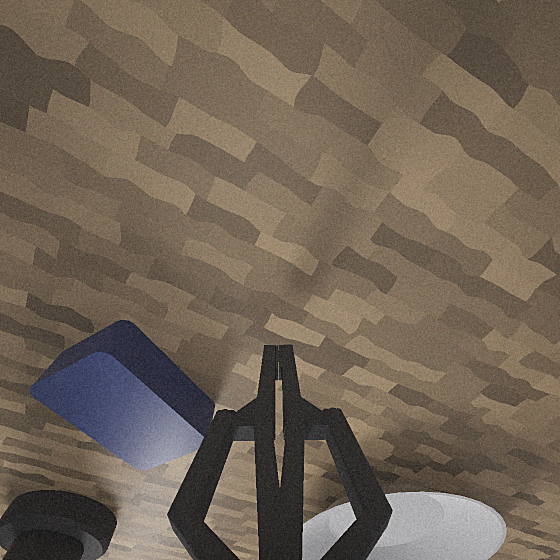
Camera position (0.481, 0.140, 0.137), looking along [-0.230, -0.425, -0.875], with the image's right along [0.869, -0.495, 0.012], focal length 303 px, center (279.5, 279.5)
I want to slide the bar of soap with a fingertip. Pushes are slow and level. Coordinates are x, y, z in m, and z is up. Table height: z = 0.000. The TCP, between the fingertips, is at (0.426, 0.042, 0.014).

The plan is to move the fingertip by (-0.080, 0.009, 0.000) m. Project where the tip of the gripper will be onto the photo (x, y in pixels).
(152, 393)

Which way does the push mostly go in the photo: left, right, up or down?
left

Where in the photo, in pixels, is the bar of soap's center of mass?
(134, 400)

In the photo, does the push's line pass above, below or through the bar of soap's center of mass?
Through it

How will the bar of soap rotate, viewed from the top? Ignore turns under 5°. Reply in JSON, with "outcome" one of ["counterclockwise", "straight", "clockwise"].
{"outcome": "straight"}
